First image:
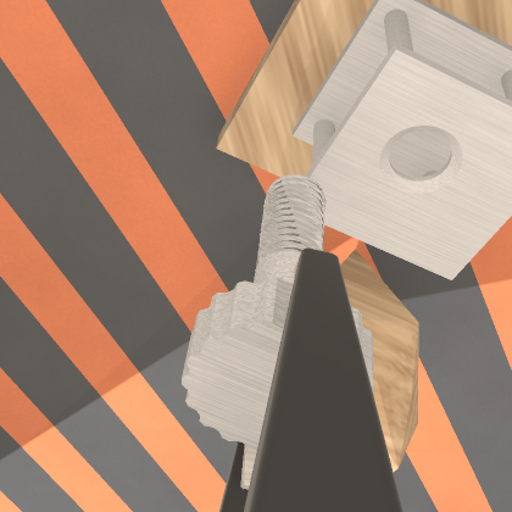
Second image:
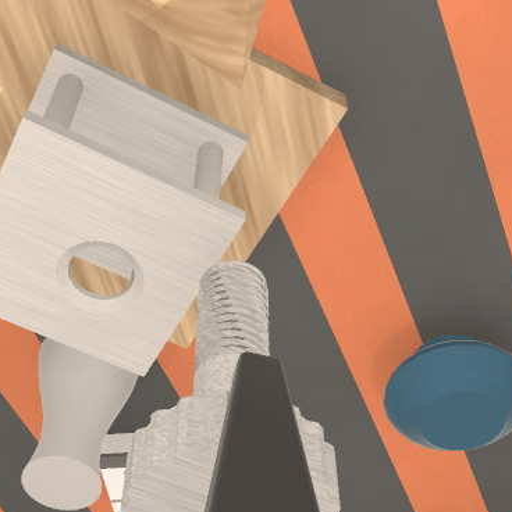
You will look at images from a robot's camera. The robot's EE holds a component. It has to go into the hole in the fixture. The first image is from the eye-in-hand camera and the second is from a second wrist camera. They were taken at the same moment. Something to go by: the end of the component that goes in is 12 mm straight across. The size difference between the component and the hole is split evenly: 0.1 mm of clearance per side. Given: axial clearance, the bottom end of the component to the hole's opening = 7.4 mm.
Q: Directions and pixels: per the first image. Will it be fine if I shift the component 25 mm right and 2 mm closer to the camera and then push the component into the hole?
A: Yes. It's already straight, so go ahead.

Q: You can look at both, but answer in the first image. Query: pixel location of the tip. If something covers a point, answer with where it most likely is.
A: (295, 197)

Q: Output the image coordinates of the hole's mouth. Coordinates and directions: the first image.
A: (420, 160)

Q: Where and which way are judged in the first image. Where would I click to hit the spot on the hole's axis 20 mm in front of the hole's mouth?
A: (430, 224)

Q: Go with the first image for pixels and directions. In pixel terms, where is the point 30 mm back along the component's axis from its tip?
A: (285, 302)

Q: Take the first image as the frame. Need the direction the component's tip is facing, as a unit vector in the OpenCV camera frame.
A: [0.10, -0.60, 0.79]

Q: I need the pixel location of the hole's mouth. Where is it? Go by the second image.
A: (99, 277)

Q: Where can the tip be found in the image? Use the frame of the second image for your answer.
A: (233, 286)

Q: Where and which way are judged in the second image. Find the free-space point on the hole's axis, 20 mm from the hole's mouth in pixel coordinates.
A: (82, 349)

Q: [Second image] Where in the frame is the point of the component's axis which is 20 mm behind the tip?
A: (232, 365)

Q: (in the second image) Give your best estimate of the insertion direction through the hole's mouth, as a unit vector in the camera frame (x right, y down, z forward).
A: [0.08, -0.62, 0.78]

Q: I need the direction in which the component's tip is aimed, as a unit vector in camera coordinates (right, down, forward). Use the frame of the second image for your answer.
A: [0.05, -0.64, 0.77]

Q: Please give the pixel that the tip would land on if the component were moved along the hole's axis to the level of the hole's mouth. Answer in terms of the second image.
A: (234, 261)

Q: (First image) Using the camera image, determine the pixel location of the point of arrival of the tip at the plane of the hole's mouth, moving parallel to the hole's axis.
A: (296, 175)

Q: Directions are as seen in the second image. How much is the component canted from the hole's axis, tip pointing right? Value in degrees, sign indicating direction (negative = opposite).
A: -2

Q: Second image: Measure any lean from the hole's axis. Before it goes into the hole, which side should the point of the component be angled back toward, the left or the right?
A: It should be angled back toward the right.
